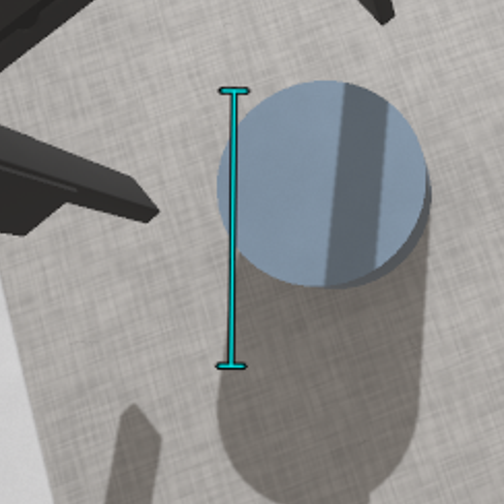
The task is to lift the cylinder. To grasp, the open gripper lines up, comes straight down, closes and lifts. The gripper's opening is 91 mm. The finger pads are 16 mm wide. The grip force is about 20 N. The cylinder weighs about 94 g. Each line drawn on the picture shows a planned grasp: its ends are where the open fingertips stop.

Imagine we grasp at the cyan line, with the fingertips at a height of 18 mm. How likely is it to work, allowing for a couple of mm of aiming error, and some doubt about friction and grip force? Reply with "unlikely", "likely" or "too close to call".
unlikely
